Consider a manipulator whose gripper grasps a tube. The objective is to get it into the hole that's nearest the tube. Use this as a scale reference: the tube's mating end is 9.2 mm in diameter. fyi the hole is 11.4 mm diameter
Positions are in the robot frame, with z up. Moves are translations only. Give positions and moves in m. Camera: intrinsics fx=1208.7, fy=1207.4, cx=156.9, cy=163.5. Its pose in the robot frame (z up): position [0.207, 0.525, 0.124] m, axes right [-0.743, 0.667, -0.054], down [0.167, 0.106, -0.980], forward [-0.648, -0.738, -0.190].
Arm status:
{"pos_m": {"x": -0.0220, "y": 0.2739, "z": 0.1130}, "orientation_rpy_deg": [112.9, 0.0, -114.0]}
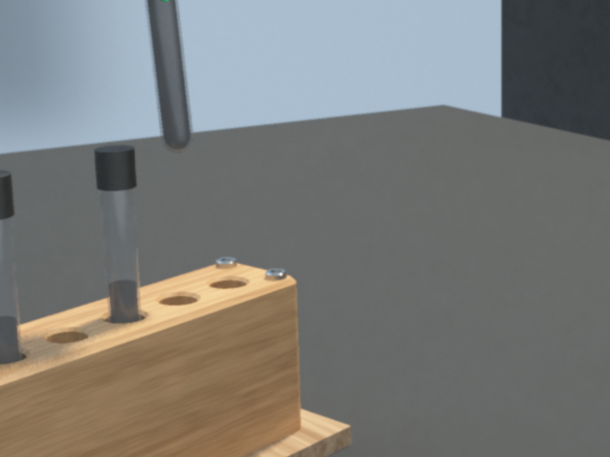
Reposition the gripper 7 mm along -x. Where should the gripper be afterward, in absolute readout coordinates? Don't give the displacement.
{"x": -0.0290, "y": 0.2739, "z": 0.1130}
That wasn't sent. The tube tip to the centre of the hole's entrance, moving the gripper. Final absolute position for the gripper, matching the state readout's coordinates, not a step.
{"x": -0.0190, "y": 0.2736, "z": 0.0700}
